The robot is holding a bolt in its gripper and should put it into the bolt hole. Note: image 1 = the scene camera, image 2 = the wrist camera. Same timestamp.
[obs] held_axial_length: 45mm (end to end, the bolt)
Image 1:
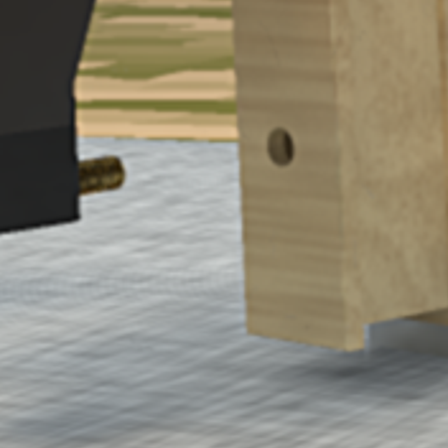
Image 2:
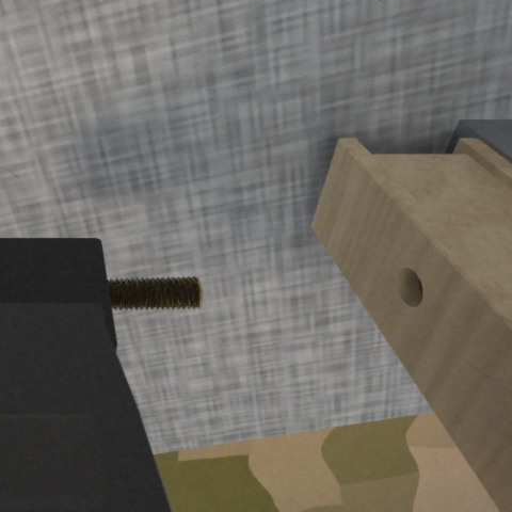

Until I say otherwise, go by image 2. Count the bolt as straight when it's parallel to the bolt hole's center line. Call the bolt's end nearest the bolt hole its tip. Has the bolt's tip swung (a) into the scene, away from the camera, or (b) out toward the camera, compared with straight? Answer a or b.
b

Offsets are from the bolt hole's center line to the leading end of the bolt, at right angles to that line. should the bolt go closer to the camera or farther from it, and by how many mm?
closer to the camera, 0.6 mm

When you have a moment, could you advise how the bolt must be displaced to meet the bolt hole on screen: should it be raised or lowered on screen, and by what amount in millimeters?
Raised, 1.0 mm

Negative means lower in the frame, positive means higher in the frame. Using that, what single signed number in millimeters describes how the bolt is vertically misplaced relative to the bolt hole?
-1.0 mm

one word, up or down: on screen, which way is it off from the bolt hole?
down
